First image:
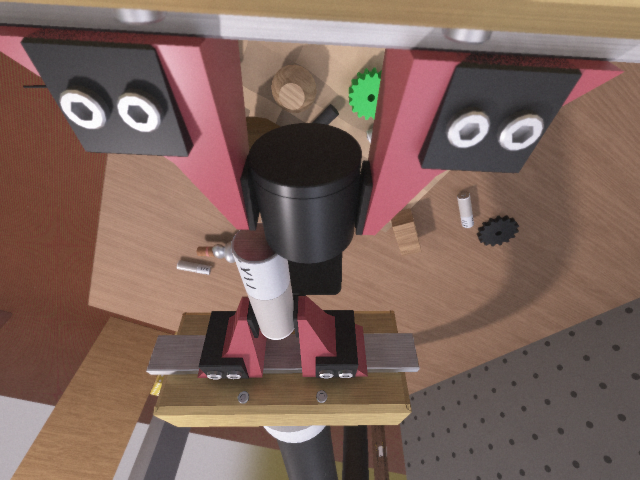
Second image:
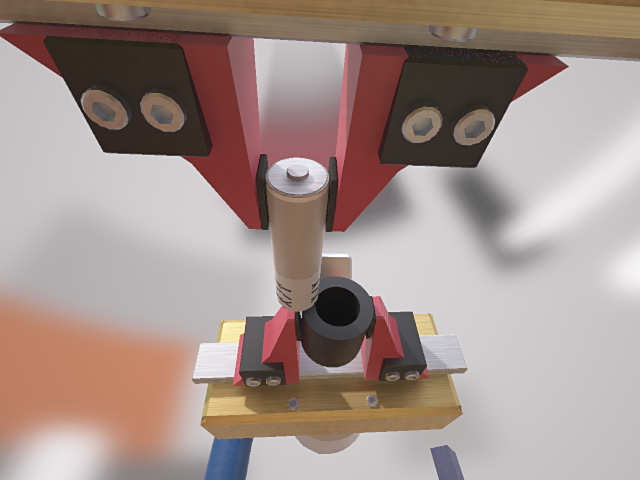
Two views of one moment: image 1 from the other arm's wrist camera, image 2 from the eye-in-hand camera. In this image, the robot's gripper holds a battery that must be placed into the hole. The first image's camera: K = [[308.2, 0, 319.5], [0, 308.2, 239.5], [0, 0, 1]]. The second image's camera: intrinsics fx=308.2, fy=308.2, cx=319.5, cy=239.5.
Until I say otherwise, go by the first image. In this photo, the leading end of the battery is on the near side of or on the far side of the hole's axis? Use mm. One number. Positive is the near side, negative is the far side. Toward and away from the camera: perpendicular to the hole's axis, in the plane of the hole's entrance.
1

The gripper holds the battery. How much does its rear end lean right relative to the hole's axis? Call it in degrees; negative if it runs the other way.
0

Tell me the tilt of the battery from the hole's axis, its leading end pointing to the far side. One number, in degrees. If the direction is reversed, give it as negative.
-2

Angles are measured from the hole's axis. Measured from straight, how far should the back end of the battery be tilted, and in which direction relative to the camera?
2°, toward the camera
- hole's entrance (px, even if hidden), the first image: (309, 227)
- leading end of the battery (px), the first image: (257, 241)
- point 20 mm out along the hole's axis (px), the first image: (312, 270)
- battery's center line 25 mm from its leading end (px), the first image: (269, 289)
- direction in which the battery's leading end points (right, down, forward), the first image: [0.00, -0.64, -0.77]
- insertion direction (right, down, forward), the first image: [-0.01, -0.66, -0.75]
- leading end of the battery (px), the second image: (297, 293)
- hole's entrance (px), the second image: (337, 305)
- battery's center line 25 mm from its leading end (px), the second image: (297, 247)
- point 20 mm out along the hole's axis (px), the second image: (345, 270)
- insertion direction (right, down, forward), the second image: [-0.07, 0.67, 0.74]
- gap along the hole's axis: 1 mm
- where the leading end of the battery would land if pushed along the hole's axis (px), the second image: (297, 294)
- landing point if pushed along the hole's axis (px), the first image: (257, 239)

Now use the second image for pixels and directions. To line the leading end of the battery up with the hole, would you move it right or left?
right

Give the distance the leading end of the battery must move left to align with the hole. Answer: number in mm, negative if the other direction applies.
-14
